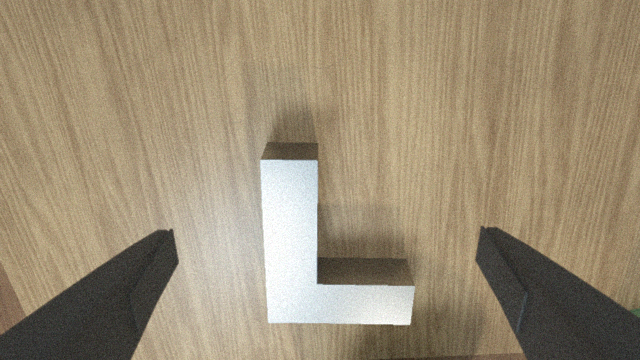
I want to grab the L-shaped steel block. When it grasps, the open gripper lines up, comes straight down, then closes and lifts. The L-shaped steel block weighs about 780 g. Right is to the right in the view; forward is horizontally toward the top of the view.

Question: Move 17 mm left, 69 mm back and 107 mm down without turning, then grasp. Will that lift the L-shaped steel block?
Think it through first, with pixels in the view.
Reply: Open fingertips: (228, 244) and (358, 243)
Their height above the table: 14 mm
Way in: clear.
The fingers overlap it by 11 mm from their tips.
Width at the pads: 26 mm
Once gripped, the pads press on it head-on.
Weight: about 780 g
Center of mass: (317, 255), 16 mm horizontally from the middle of where it's gripped
The pads can hold that.
Answer: Yes.

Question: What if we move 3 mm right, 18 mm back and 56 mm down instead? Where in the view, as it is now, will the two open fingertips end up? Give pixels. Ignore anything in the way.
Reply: (238, 203) and (425, 202)

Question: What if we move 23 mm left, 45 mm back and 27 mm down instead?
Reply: (154, 314) and (361, 312)

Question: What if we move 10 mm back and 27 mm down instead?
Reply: (209, 223) and (440, 221)

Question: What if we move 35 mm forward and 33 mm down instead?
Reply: (197, 67) and (456, 64)

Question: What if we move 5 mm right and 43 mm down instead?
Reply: (233, 173) and (447, 170)

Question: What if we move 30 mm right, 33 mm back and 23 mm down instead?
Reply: (308, 294) and (529, 293)
